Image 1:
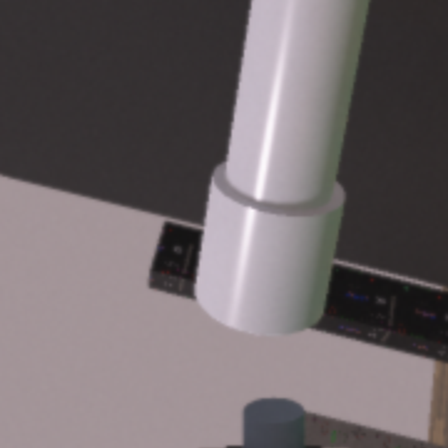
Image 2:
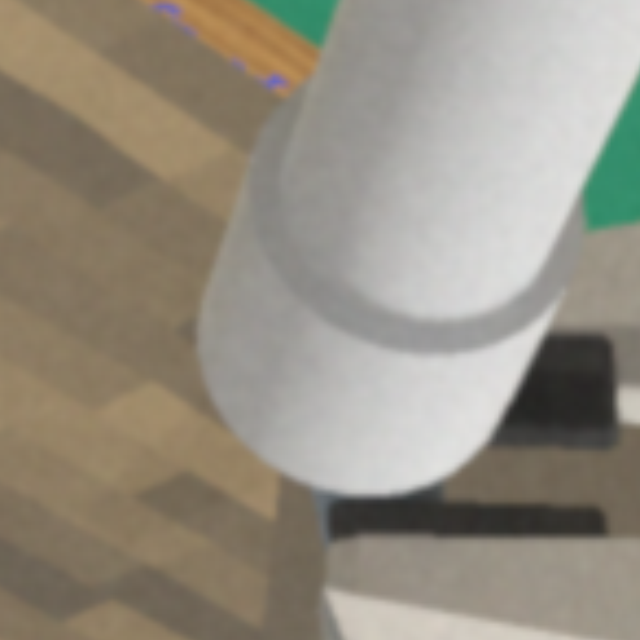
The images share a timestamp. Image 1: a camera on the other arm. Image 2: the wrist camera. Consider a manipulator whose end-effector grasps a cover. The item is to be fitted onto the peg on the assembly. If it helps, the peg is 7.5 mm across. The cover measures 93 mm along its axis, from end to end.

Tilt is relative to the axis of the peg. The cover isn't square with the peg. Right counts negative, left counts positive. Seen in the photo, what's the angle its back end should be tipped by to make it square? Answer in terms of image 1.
9°

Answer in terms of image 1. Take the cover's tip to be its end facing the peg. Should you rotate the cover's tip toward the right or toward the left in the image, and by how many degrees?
Toward the right, 9°

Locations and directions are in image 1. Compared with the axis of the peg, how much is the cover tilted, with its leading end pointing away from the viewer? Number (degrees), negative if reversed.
+14

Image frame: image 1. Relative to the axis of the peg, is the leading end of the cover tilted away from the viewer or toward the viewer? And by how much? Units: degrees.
Away, 14°

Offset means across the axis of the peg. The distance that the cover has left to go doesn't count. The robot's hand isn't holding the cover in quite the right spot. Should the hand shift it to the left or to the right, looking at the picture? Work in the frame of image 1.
It should shift it to the right.

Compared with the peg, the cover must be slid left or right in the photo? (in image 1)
Right
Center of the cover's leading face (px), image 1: [259, 299]
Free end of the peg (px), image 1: [273, 409]
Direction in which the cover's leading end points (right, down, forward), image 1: [-0.15, 0.95, 0.27]
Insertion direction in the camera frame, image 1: [0.00, 1.00, 0.04]
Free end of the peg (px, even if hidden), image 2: [363, 402]
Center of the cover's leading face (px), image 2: [354, 350]
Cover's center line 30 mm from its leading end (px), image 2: [487, 35]
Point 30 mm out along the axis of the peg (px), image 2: [327, 198]
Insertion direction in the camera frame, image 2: [0.02, 0.38, 0.92]
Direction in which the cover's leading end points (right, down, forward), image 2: [-0.22, 0.50, 0.84]
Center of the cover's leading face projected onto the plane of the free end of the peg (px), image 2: [369, 434]
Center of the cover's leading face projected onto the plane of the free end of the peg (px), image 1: [259, 411]
